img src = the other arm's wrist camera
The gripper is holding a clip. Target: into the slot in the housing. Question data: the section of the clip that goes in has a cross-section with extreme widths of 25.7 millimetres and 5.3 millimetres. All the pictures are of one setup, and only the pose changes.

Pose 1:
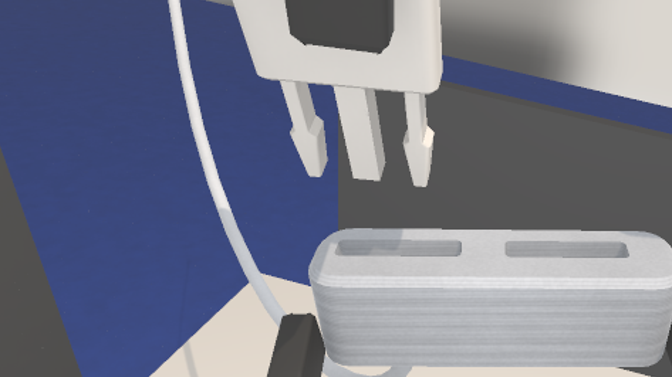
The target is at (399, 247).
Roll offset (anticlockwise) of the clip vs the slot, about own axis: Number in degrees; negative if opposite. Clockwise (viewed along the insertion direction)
-4.7
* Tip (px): (370, 172)
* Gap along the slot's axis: 17.8 mm

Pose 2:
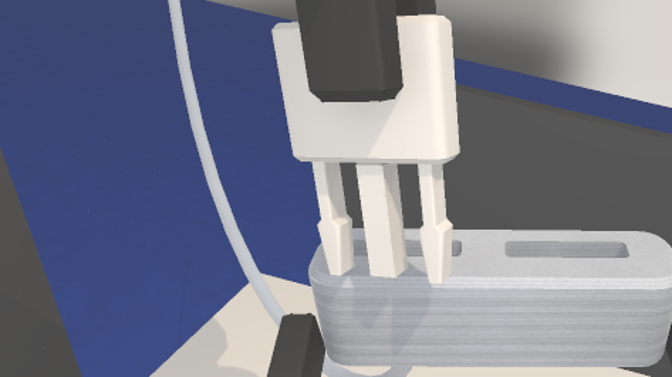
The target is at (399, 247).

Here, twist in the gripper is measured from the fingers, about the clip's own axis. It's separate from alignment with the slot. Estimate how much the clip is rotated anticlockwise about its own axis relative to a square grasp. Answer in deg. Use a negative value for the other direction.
0.0

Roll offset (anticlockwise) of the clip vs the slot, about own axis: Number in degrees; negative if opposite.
-17.4

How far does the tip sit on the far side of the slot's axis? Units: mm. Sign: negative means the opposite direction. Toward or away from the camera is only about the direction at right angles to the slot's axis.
-15.0
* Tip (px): (389, 274)
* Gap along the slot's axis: 4.0 mm

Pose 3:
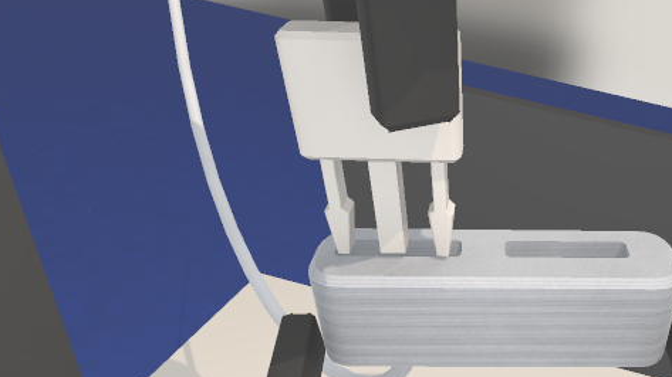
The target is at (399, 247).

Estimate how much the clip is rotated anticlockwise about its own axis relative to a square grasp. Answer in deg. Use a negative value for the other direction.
-28.5

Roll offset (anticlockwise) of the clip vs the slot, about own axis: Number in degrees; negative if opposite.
-1.7

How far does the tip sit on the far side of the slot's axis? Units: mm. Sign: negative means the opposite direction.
-1.7
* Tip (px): (395, 247)
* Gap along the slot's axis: 1.3 mm

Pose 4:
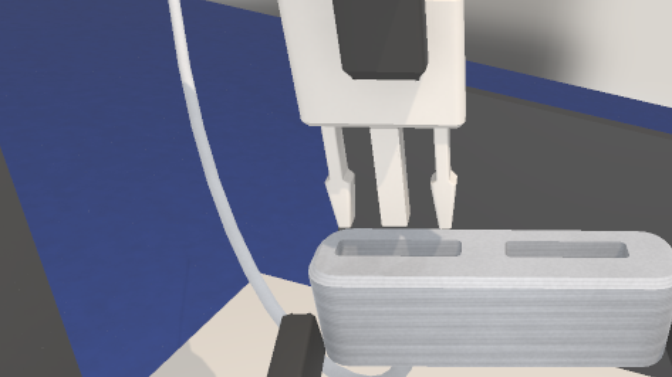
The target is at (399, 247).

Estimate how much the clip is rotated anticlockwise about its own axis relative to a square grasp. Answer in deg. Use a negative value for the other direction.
0.0

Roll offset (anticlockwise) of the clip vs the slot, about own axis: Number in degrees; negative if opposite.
0.0

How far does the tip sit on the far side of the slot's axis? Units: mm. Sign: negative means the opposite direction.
0.0
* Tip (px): (396, 221)
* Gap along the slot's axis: 6.6 mm

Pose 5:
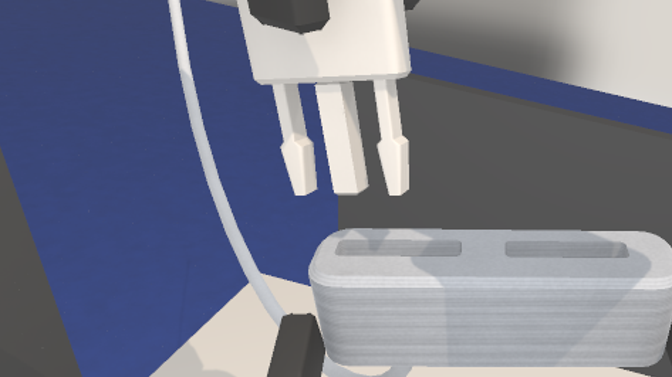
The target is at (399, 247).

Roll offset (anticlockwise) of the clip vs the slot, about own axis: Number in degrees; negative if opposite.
-12.0

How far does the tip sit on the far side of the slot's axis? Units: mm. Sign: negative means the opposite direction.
3.8
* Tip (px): (352, 191)
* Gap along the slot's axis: 12.4 mm

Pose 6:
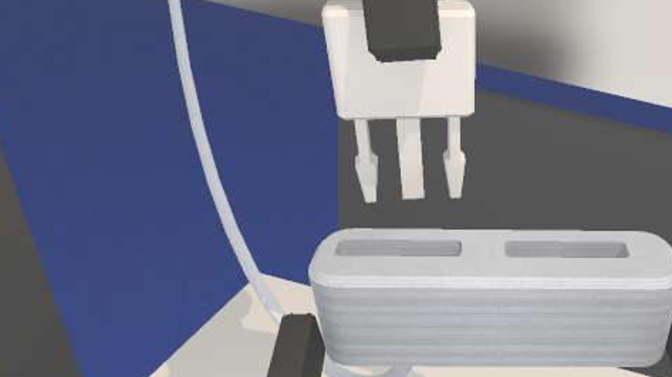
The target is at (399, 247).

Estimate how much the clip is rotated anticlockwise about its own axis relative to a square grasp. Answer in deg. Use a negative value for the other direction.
9.9

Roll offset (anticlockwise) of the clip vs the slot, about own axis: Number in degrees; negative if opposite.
8.4

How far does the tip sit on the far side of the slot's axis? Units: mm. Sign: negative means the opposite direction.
23.2
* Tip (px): (413, 194)
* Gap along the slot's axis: 0.5 mm

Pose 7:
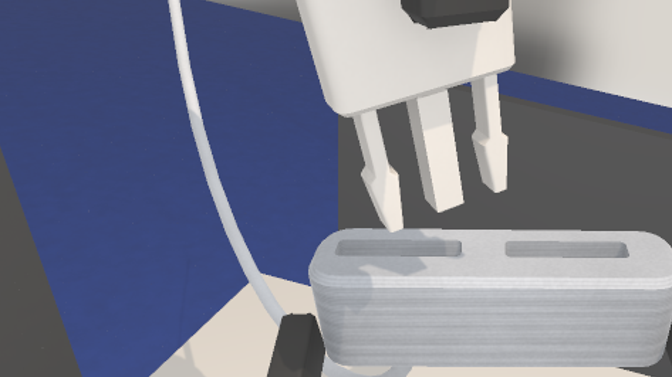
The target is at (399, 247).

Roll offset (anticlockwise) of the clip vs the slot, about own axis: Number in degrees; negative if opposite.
29.3

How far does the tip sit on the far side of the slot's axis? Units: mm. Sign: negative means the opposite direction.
-14.3
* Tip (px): (444, 203)
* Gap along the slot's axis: 18.1 mm

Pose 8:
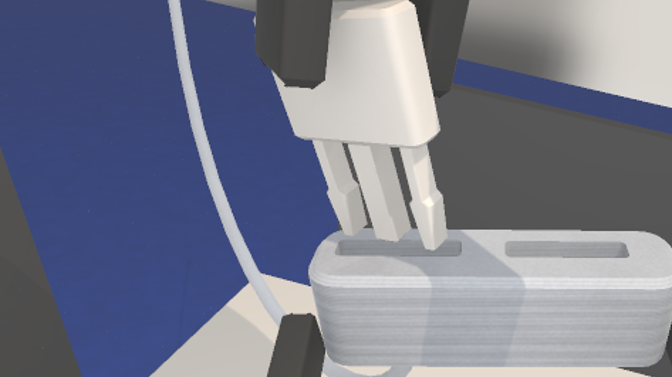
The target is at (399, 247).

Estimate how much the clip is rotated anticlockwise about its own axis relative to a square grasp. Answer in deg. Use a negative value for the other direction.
26.3

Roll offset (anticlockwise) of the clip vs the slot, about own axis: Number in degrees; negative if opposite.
-27.0

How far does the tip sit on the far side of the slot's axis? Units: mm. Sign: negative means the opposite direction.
-2.1
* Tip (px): (394, 235)
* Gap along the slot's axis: 4.5 mm
